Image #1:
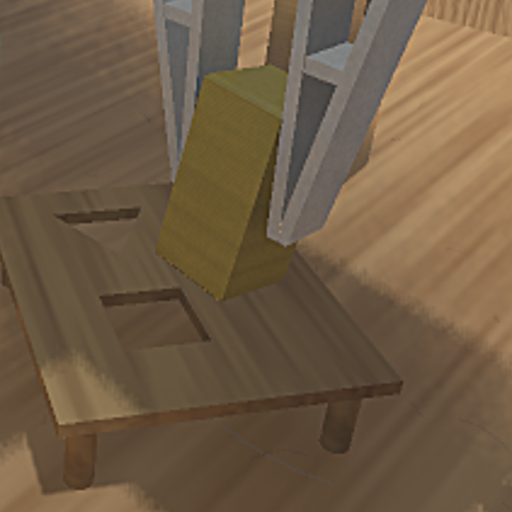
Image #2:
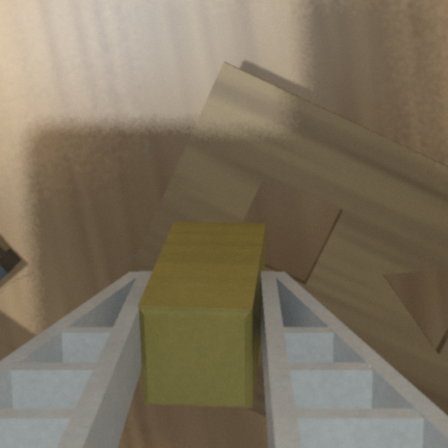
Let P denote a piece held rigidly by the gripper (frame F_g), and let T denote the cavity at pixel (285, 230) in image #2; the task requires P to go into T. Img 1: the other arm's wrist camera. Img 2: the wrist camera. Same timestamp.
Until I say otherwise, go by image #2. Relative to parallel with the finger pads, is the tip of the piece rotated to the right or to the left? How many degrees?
5° right

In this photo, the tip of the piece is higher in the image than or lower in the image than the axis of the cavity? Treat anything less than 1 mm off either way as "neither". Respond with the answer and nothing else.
lower

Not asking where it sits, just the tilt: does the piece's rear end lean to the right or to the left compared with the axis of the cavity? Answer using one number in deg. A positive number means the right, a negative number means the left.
-4

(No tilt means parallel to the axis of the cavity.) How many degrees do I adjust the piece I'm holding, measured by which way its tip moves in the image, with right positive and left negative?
-4°

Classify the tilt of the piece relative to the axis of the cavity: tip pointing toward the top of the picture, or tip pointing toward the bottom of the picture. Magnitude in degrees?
8° up

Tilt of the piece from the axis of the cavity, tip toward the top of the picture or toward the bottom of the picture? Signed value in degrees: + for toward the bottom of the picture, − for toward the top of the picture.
-8

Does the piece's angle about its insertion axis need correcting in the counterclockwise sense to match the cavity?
No.

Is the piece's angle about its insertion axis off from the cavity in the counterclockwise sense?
Yes.
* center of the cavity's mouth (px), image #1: (153, 317)
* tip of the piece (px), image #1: (217, 270)
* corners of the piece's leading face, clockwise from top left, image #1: (161, 257), (215, 241), (274, 282), (219, 301)
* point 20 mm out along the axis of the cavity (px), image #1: (164, 220)
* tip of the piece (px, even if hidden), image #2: (220, 262)
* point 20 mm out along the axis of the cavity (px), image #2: (290, 260)
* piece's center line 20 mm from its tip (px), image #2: (206, 318)
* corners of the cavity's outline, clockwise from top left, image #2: (264, 174), (343, 210), (305, 285), (228, 250)
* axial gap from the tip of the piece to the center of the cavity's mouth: 15.9 mm
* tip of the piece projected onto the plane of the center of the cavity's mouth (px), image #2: (223, 238)
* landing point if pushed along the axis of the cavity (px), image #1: (205, 348)

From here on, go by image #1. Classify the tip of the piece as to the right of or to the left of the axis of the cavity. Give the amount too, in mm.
9.3 mm right

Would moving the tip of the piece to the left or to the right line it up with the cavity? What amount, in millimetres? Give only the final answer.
9.3 mm left

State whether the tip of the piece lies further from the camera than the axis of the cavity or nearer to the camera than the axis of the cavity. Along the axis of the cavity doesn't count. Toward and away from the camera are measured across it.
nearer

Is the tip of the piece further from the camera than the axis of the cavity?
no
